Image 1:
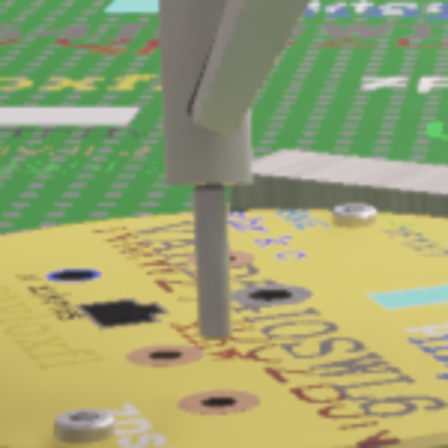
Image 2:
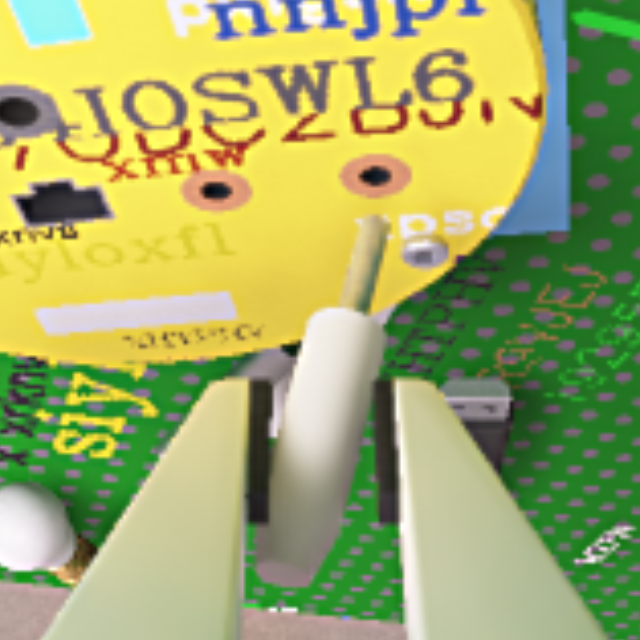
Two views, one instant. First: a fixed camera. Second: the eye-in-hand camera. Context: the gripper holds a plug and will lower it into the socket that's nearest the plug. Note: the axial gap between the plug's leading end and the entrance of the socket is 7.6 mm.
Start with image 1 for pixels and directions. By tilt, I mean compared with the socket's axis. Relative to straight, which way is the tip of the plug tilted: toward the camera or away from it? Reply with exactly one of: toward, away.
toward
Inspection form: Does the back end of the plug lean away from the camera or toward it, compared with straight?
The back end leans 13.2° away from the camera.
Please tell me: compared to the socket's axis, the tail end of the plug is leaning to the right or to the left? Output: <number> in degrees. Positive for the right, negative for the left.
+1.0
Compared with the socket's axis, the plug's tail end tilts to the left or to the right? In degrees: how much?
right, 1.0°
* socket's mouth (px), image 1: (219, 402)
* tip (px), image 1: (215, 340)
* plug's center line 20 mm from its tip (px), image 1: (208, 167)
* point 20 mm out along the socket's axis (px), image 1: (209, 236)
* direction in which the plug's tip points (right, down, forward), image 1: [0.02, 0.99, 0.13]
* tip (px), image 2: (376, 221)
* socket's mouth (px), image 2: (375, 176)
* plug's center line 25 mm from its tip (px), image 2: (335, 378)
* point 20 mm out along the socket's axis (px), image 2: (379, 301)
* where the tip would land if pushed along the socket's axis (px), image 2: (375, 175)
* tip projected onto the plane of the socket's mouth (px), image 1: (219, 402)
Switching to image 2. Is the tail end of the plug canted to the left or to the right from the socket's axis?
left
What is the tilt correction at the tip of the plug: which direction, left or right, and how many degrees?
Left, 12.8°
